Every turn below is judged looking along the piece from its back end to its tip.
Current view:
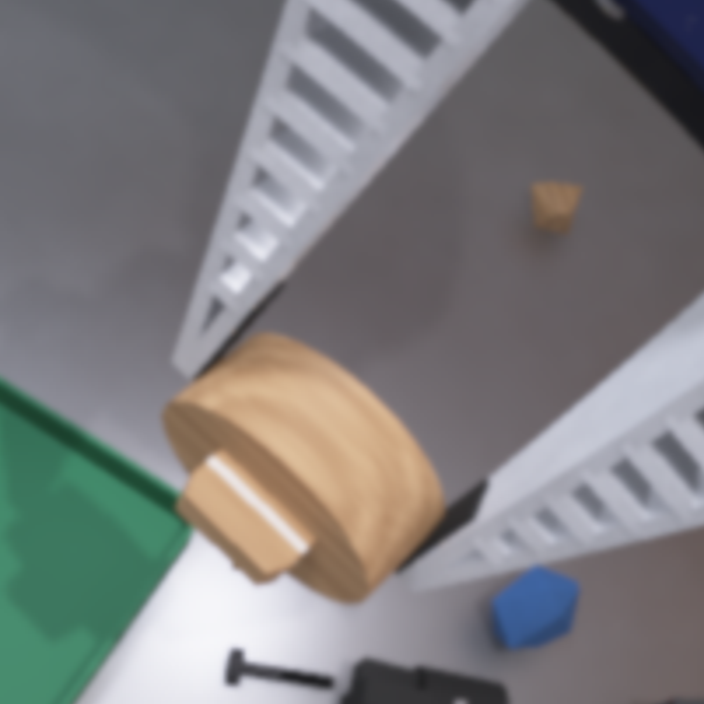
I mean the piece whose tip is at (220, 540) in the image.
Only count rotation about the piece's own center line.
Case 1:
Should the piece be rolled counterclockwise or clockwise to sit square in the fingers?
Counterclockwise
